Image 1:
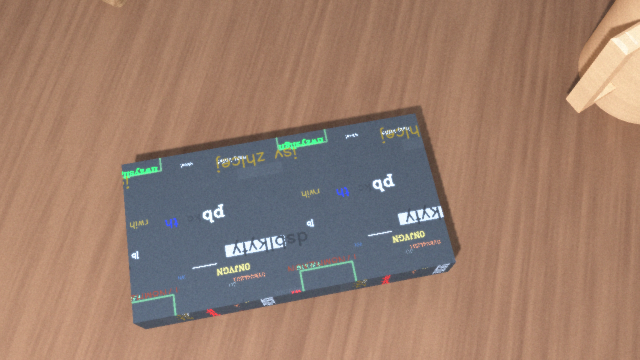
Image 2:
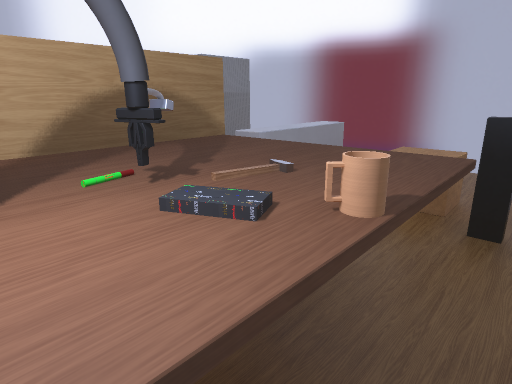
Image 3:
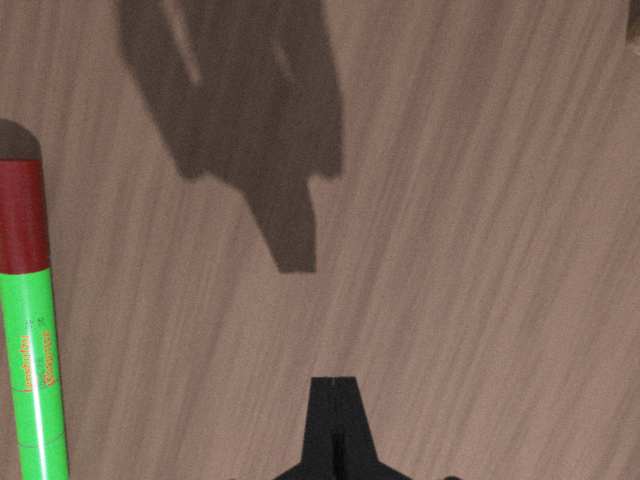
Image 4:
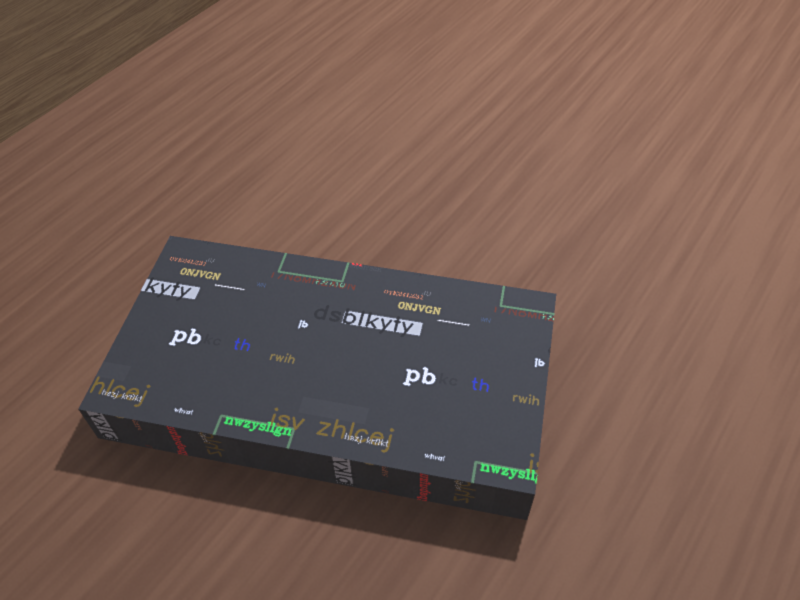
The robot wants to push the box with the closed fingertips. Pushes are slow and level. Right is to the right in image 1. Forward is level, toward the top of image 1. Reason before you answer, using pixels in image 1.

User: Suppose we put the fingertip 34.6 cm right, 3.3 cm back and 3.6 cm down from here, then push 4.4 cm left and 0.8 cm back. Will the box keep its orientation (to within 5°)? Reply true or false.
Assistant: Center of mass: (284, 218)
Path: (465, 187) to (392, 200)
Looking along the push, its line passes 0.1 cm left of the center of mass.
That leaves almost no lever to turn it.
Answer: true
